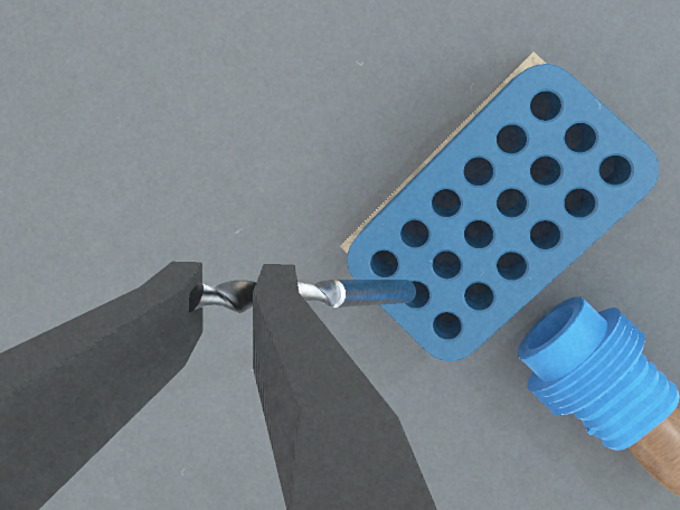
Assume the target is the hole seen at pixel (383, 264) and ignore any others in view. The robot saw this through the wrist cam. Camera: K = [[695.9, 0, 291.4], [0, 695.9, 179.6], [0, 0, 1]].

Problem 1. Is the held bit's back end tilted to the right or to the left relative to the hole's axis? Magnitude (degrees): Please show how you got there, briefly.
Leading end at x=406, y=291
50 mm back along its center line: x=313, y=294
If it were straight, that would be at x=395, y=341
The difference has a component of 84.7 px to the left
At about 4.05 px/mm, that's 84.7 / 4.05 = 20.9 mm
Its back end leans asin(20.9 / 50) = 25° that way, so its leading end points to the right
So: Left, 25 degrees

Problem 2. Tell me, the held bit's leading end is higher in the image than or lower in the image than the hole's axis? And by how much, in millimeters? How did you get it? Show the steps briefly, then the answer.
Leading end at x=406, y=291, hole at x=383, y=264
Gap along the axis ≈ 18.7 mm
Pushed straight in, it lands at x=409, y=278
Its miss has a component of 12.6 px toward the bottom of the picture
Scale that way ≈ 2.92 px/mm
Offset = 12.6 / 2.92 = 4.3 mm
So: Lower, 4.3 mm

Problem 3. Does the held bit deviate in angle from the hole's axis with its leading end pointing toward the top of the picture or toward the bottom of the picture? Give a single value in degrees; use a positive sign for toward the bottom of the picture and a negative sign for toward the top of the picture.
+10

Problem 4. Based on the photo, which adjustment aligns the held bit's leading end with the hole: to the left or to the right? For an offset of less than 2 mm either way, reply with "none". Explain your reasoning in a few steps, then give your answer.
Leading end at x=406, y=291, hole at x=383, y=264
Gap along the axis ≈ 18.7 mm
Pushed straight in, it lands at x=409, y=278
Its miss has a component of 25.6 px to the right
Scale that way ≈ 3.0 px/mm
Offset = 25.6 / 3.0 = 8.5 mm
So: Left
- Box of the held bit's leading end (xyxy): [397, 281, 414, 300]
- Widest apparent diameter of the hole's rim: 28 px
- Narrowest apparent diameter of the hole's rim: 27 px
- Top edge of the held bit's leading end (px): x=407, y=281
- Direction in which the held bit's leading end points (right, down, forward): [0.60, 0.11, 0.79]
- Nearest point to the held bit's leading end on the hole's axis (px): x=378, y=276
